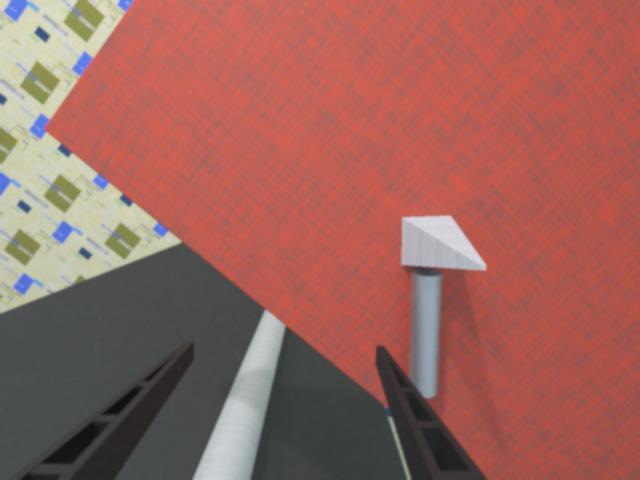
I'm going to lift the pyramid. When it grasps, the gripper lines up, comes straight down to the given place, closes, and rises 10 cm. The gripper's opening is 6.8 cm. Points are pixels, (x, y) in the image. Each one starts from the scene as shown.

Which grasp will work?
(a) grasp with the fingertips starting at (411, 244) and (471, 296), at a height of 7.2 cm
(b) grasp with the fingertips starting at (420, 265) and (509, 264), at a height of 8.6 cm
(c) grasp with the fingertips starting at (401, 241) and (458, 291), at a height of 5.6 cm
(b)
